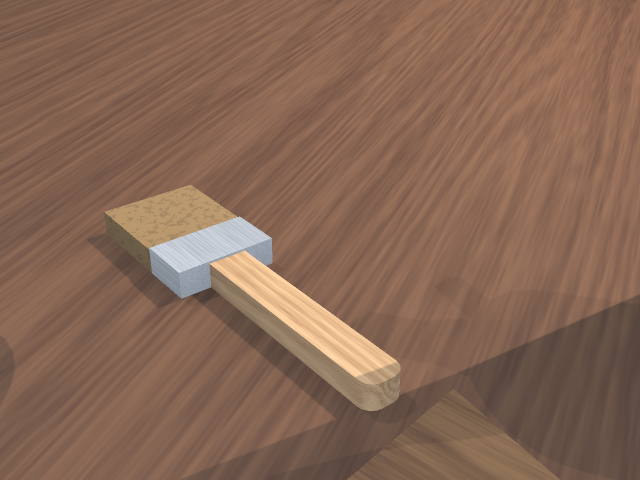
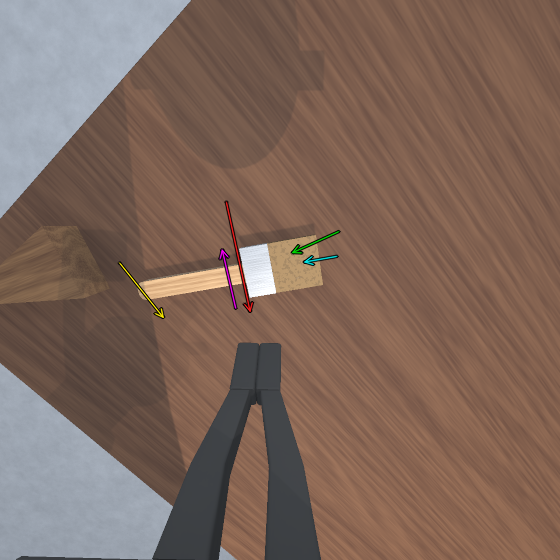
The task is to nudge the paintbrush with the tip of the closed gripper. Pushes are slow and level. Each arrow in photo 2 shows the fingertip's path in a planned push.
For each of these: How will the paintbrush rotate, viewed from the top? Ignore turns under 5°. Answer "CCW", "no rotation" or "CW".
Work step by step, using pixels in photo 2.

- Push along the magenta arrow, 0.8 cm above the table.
Center of mass: [246, 272]
Path: [235, 308] to [222, 250]
Looking along the push, its line passes 1.8 cm left of the center of mass.
Pushing on the left turns it clockwise.
Answer: CW
